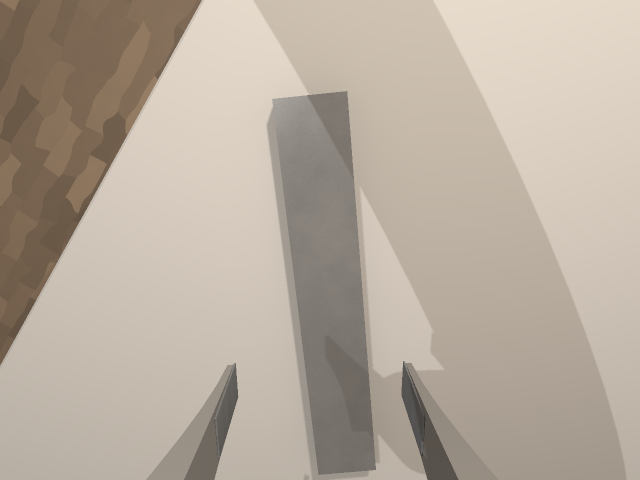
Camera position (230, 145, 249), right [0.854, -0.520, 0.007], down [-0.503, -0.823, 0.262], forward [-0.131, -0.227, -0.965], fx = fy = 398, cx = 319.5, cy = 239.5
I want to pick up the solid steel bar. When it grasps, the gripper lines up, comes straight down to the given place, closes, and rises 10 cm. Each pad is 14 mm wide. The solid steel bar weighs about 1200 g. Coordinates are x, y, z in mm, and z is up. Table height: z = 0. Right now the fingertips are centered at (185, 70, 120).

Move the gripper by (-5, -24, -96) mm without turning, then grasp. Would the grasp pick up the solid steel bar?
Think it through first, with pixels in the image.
Open fingertips: (282, 318) and (381, 317)
Their height above the table: 25 mm
Way in: clear.
Between the pads: nothing. They close 11 mm short of it.
Answer: No

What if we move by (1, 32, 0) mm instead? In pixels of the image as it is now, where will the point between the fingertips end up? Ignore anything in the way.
(275, 310)
